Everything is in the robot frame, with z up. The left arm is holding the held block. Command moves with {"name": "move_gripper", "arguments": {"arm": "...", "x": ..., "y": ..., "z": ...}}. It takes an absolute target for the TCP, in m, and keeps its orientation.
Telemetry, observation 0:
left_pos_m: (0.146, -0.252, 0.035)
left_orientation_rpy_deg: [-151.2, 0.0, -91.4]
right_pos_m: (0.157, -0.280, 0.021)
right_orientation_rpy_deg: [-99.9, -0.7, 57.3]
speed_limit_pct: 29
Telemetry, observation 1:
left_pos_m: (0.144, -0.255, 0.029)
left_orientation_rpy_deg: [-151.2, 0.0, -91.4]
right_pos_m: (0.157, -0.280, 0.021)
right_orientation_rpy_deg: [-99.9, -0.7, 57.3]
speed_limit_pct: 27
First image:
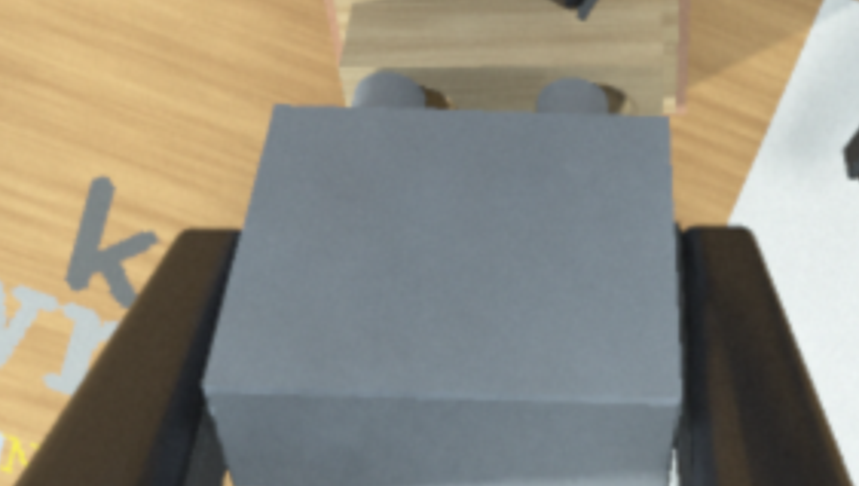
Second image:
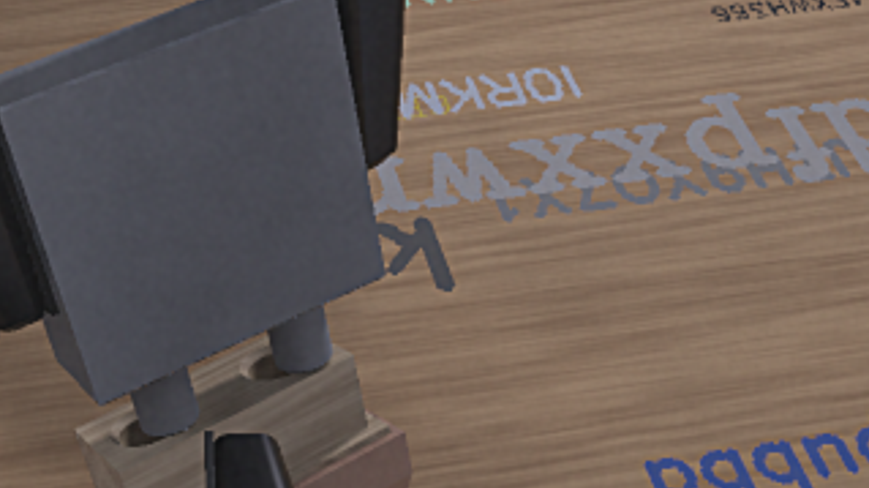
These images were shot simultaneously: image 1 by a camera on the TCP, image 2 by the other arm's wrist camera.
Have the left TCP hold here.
{"name": "move_gripper", "arguments": {"arm": "left", "x": 0.144, "y": -0.255, "z": 0.029}}
